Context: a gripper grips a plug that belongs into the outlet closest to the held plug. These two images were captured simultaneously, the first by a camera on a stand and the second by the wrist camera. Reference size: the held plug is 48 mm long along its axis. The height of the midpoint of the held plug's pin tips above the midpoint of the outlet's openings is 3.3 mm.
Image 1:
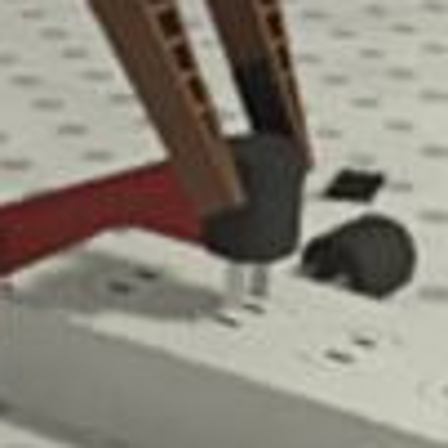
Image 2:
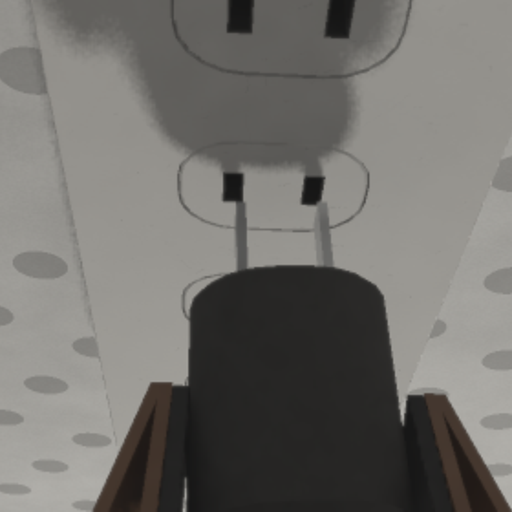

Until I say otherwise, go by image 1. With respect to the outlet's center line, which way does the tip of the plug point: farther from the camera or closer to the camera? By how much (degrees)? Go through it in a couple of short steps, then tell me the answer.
If it were straight, the plug would be seen about 67° from end-on
It's seen about 70° from end-on
Its back end leans 70 - 67 = 3° farther from the camera, so its tip points closer to the camera
Final answer: 3 degrees closer
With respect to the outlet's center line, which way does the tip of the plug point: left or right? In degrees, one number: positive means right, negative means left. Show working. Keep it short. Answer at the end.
Tip at (246, 303)
30 mm back along its center line: (253, 205)
If it were straight, that would be at (250, 207)
The difference has a component of 3.2 px right
At about 3.47 px/mm, that's 3.2 / 3.47 = 0.9 mm
Its back end leans asin(0.9 / 30) = 2° that way, so its tip points left
Final answer: -2
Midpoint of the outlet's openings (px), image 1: (239, 314)
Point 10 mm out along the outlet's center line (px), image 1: (240, 282)
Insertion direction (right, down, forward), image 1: [-0.07, 0.95, 0.29]
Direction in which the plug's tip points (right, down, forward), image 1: [-0.10, 0.97, 0.24]
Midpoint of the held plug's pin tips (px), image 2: (280, 211)
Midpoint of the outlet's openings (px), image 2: (272, 189)
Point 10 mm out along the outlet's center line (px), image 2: (272, 243)
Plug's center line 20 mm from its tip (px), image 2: (287, 329)
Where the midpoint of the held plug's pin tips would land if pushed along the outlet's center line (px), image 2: (280, 194)
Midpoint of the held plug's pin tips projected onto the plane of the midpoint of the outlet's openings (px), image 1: (245, 314)
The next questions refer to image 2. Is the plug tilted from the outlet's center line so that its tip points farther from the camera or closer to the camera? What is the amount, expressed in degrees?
0 degrees
